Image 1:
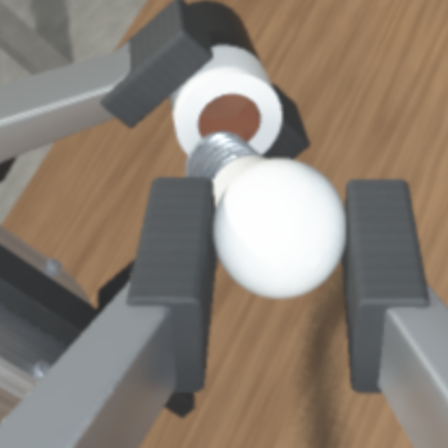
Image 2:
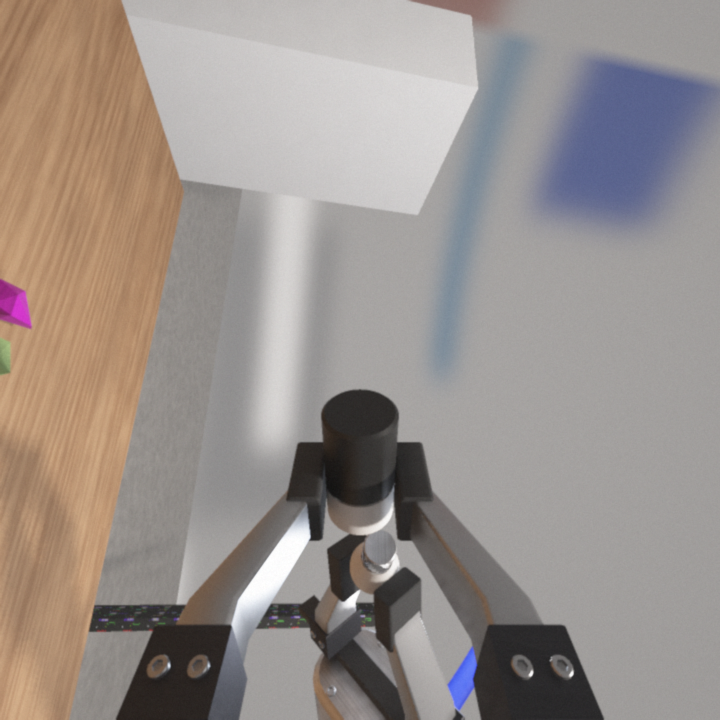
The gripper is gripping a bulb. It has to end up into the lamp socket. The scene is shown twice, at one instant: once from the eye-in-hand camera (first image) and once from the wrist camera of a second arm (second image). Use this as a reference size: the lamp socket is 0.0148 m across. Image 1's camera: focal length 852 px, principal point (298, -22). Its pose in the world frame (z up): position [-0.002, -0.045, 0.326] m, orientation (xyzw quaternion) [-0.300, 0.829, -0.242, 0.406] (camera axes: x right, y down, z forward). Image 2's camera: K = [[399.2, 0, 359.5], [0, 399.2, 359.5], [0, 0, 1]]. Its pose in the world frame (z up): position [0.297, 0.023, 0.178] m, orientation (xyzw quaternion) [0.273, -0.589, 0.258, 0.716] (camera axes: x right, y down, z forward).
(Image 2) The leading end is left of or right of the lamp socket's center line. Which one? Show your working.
Leading end at (380, 546), lamp socket at (360, 505)
Gap along the axis ≈ 24.6 mm
Pushed straight in, it lands at (382, 508)
Its miss has a component of 22.4 px right
Scale that way ≈ 2.69 px/mm
Offset = 22.4 / 2.69 = 8.3 mm
=> right
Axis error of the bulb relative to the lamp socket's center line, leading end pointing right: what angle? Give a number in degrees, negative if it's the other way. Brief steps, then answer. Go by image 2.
Leading end at (380, 546)
30 mm back along its center line: (374, 567)
If it were straight, that would be at (378, 586)
The difference has a component of 4.6 px left
At about 2.21 px/mm, that's 4.6 / 2.21 = 2.1 mm
Its rear end leans asin(2.1 / 30) = 4° that way, so its leading end points right
=> 4
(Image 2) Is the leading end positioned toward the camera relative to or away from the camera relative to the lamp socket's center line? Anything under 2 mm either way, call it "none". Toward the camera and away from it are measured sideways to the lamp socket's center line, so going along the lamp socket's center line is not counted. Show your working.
Image 2: leading end at (380, 546), lamp socket at (360, 505)
Image 1: leading end at (216, 163), lamp socket at (229, 121)
Let g be the gap along the axis, d the offset away from image 2's camera, and s the offset to the right in image 2
s ≈ 8.3 mm
In image 2 it looks 15.8 mm out along the axis: 0.6 g - 0.8 d + 0.03 s = 15.8
In image 1 it looks -4.9 mm across the axis (right is positive): 0.87 d - 0.49 s = -4.9
Solving: g = 24.6 mm, d = -1.0 mm
=> none
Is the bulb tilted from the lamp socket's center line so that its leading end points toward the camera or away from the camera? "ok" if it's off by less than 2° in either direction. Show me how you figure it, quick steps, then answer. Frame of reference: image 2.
Leading end at (380, 546)
30 mm back along its center line: (374, 567)
If it were straight, that would be at (378, 586)
The difference has a component of 17.4 px away from the camera
At about 2.21 px/mm, that's 17.4 / 2.21 = 7.9 mm
Its rear end leans asin(7.9 / 30) = 15° that way, so its leading end points toward the camera
=> toward
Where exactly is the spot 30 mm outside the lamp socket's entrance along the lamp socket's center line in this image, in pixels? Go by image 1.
(254, 197)
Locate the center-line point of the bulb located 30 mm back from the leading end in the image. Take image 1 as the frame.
(283, 230)
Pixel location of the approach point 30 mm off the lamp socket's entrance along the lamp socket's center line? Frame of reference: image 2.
(360, 551)
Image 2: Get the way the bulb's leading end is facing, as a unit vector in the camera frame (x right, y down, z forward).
[0.06, -0.66, -0.75]
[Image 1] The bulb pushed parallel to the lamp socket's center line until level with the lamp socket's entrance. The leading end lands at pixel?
(200, 104)
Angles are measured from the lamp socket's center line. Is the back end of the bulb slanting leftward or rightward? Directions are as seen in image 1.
It slants rightward.
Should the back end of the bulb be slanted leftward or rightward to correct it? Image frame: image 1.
It should be slanted leftward.
